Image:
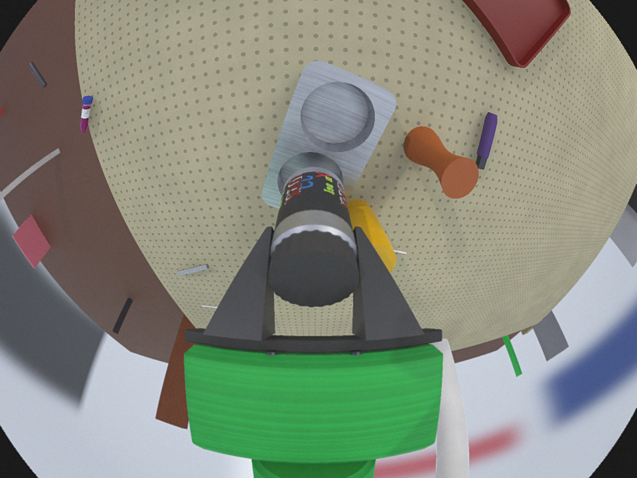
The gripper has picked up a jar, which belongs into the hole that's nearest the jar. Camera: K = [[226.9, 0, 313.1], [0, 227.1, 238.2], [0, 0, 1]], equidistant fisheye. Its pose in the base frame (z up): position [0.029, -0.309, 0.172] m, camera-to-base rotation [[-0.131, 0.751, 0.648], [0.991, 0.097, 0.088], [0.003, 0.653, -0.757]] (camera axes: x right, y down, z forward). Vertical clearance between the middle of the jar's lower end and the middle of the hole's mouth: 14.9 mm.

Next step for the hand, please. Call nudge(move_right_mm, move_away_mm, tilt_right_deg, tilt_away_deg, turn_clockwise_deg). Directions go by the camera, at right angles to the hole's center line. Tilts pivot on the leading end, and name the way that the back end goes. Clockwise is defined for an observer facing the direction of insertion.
nudge(-2.3, -0.3, 0, 0, 0)

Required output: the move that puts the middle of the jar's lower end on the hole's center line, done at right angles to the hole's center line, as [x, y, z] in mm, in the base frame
[0.0, -2.3, 0.0]

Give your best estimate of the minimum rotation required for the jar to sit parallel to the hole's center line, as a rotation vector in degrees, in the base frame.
[0, 0, 0]
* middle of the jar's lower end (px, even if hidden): [313, 193]
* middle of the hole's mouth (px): [310, 183]
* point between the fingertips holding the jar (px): [313, 228]
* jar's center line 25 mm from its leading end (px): [313, 214]
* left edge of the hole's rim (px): [277, 183]
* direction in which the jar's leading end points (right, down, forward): [0.00, -0.66, 0.75]
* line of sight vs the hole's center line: 27 degrees
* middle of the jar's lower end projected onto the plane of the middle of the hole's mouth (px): [313, 183]
